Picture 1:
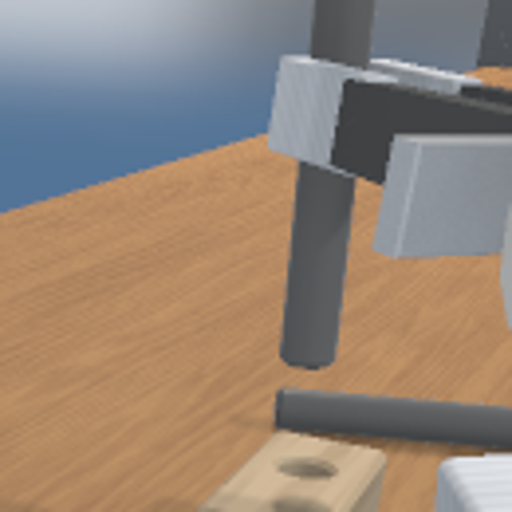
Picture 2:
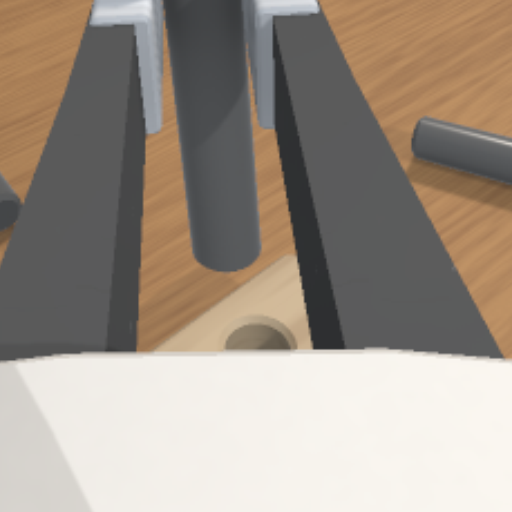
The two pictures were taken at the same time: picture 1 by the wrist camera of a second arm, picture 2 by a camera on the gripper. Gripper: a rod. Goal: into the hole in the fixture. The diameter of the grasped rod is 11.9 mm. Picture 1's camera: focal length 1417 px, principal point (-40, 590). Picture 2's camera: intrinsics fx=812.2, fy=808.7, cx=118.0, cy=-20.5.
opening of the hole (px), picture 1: (305, 467)
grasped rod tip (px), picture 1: (306, 364)
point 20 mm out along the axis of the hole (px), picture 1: (319, 380)
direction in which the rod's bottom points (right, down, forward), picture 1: [-0.01, 0.92, 0.39]
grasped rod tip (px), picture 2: (226, 252)
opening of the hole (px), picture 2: (257, 346)
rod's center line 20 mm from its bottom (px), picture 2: (217, 157)
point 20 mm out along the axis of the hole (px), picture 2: (253, 267)
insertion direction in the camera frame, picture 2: [0.11, 0.89, 0.44]
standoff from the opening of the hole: 0.0242 m
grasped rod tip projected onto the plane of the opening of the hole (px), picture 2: (233, 349)
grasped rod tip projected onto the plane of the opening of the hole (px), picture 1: (290, 470)
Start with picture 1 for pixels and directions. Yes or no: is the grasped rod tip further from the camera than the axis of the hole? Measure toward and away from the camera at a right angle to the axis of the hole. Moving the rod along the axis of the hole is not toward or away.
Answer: no
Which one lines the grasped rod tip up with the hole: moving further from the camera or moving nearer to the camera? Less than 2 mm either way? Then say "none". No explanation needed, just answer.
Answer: further
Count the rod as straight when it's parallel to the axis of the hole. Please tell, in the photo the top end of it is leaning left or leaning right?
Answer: left
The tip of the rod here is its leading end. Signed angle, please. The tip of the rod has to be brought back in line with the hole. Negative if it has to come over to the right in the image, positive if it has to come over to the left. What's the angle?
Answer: 3°
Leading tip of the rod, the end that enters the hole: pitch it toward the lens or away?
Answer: Away
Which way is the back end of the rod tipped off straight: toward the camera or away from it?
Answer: The back end is tipped away from the camera.
